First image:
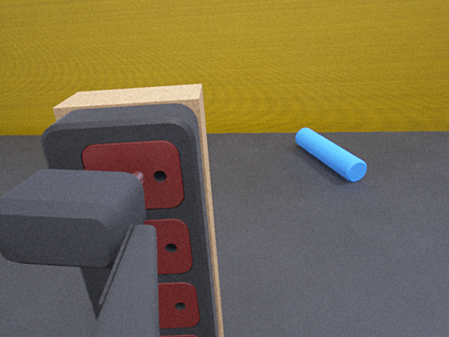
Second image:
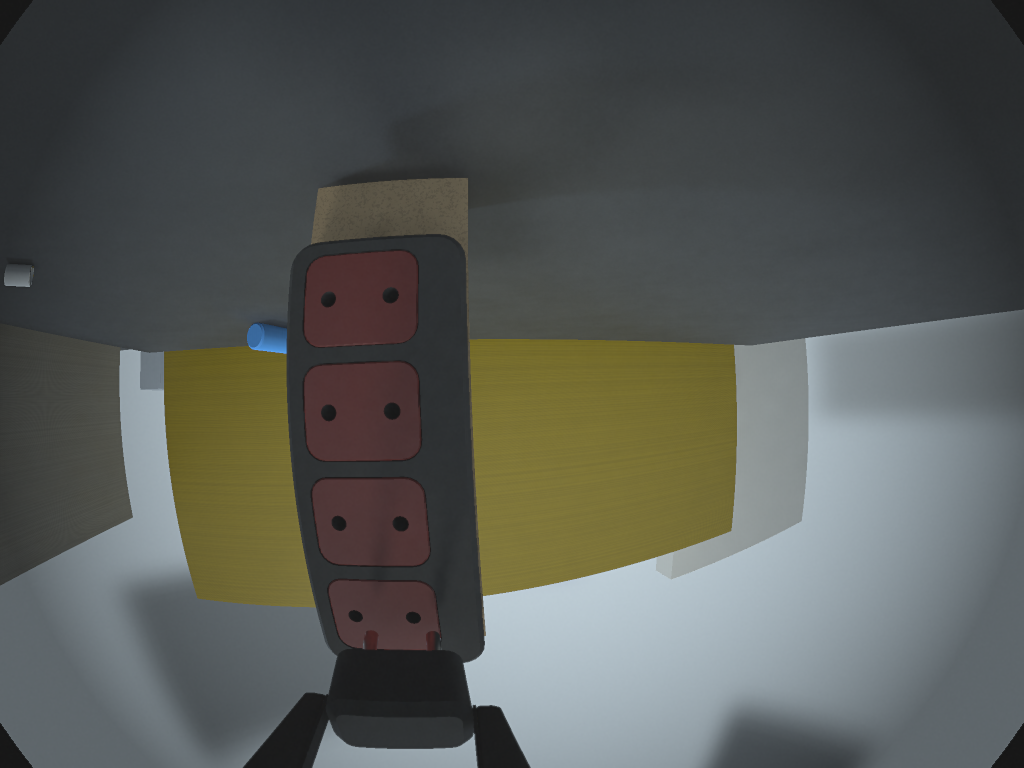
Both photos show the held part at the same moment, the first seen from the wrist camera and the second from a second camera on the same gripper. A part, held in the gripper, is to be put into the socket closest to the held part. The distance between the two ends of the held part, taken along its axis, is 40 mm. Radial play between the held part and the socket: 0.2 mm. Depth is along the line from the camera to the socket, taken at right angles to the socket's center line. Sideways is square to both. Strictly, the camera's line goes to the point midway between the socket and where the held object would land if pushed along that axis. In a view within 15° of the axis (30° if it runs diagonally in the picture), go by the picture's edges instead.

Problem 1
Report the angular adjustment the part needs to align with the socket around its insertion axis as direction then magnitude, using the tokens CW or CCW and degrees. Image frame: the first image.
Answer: CCW 4

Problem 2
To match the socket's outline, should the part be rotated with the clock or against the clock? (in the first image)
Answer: against

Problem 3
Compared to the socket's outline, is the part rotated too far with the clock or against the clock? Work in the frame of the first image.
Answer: with

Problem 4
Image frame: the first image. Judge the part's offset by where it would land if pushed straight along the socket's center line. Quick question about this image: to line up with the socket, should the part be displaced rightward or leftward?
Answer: It should be displaced rightward.

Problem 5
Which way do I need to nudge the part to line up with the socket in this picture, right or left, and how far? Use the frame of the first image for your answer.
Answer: Right, 7 mm

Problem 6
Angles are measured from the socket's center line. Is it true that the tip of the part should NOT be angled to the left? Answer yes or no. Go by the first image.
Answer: no
